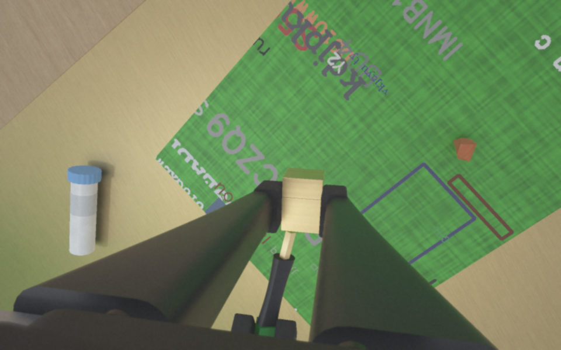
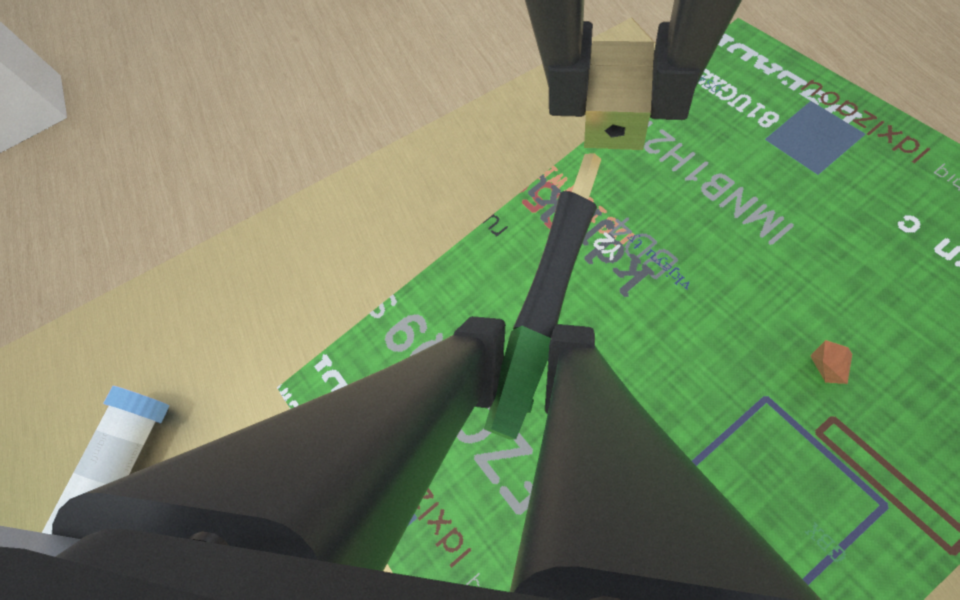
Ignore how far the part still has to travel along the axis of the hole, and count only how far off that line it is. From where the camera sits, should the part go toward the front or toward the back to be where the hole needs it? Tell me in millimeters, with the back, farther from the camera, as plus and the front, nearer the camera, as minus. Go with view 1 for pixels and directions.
-5 mm
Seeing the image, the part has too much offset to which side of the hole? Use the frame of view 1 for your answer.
The left
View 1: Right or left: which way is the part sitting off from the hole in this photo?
left
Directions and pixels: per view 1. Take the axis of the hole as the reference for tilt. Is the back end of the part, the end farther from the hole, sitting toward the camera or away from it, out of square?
Away from it
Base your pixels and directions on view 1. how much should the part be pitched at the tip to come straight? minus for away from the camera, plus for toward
-1.9°
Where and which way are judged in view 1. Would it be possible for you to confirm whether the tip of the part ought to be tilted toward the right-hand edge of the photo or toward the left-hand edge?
It ought to be tilted toward the left-hand edge.
